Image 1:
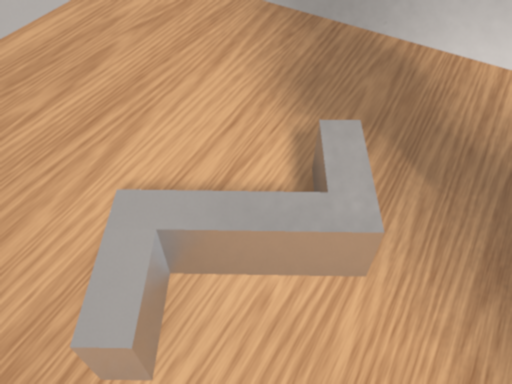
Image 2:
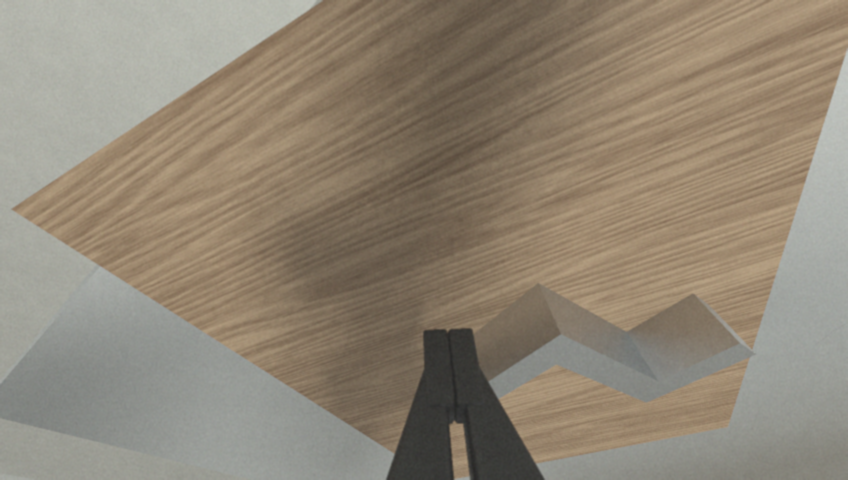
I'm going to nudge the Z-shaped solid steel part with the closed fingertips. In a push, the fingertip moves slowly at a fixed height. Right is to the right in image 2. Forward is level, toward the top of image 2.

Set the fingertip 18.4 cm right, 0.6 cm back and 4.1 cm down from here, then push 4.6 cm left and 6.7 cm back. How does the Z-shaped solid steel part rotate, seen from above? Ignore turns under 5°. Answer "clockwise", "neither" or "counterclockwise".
clockwise
